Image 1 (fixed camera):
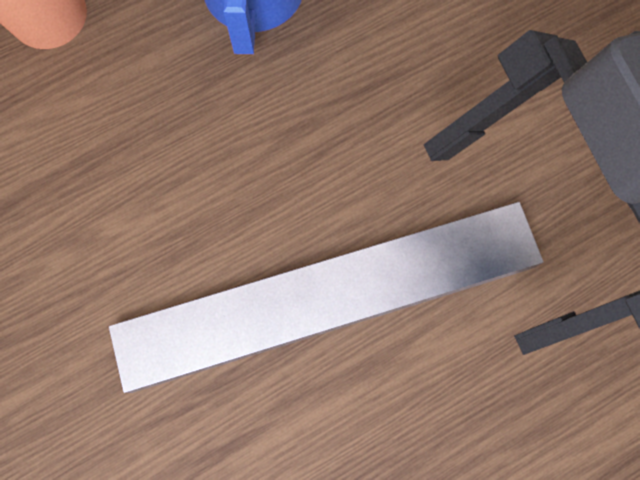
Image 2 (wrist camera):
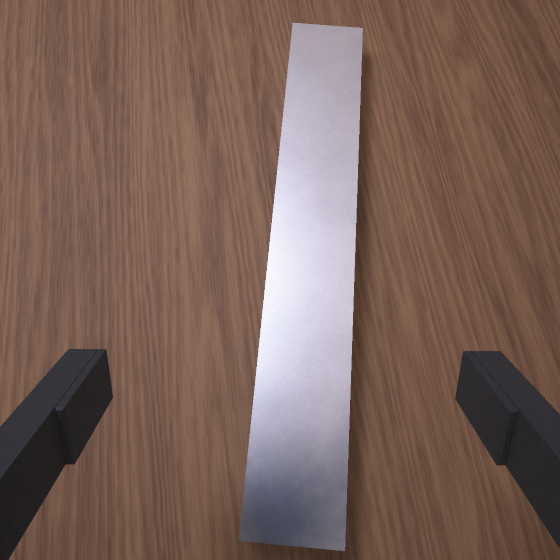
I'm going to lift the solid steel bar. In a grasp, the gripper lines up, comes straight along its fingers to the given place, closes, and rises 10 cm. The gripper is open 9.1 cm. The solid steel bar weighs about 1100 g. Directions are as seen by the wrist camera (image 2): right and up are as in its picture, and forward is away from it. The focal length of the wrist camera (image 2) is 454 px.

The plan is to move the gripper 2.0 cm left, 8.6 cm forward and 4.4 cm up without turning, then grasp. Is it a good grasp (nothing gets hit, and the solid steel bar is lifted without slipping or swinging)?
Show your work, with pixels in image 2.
Open fingertips: (137, 236) and (338, 237)
Their height above the table: 1.3 cm
Way in: a finger hits the solid steel bar at (344, 258).
Answer: No

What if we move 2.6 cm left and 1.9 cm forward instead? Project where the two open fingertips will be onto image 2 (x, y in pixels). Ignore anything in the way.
(46, 360) and (346, 361)

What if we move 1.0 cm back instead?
(94, 382) and (474, 383)
